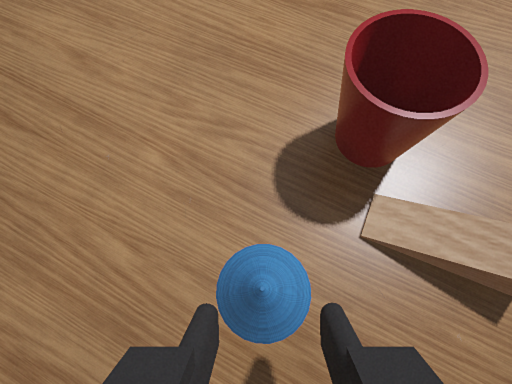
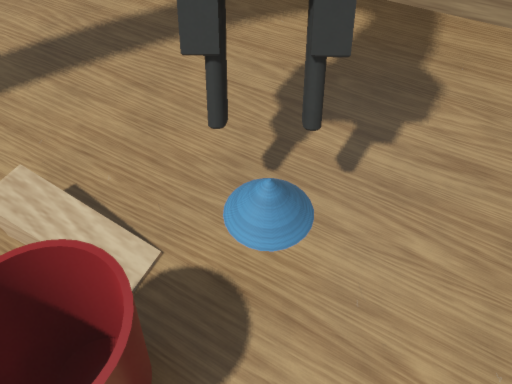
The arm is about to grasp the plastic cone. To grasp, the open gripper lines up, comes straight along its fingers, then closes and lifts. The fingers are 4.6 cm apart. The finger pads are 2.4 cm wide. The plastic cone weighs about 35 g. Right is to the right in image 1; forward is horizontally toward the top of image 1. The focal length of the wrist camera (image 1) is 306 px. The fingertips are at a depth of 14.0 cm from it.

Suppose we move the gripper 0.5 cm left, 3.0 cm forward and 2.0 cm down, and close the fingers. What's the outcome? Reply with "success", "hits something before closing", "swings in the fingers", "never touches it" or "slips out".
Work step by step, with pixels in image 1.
Open fingertips: (218, 265) and (301, 264)
Their height above the table: 4.5 cm
Way in: clear.
Between the pads: nothing. They close 1.3 cm short of it.
Answer: never touches it

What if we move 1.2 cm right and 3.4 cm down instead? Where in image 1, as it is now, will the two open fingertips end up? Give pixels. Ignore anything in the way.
(248, 322) and (331, 322)

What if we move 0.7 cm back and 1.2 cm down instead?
(222, 340) and (316, 340)
